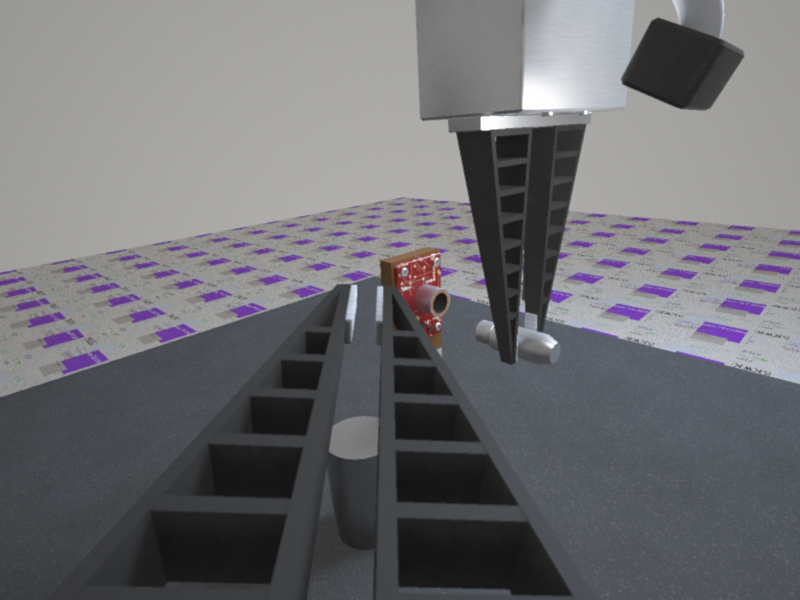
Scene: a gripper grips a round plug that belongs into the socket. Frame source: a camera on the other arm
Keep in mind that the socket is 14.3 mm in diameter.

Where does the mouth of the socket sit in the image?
(440, 303)

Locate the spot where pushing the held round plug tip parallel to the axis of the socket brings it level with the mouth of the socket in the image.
(440, 317)

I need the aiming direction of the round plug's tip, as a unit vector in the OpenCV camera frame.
[-0.69, -0.20, 0.70]

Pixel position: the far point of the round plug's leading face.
(483, 331)

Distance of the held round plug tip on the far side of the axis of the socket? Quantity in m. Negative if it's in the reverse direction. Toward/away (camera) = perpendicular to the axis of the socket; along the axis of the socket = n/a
+0.0052

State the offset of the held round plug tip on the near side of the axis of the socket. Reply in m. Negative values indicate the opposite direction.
-0.0052

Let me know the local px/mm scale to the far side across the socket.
1.0

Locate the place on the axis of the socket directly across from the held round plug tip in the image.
(479, 314)

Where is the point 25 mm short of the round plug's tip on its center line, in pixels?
(513, 340)

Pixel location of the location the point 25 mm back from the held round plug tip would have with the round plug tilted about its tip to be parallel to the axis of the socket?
(513, 341)
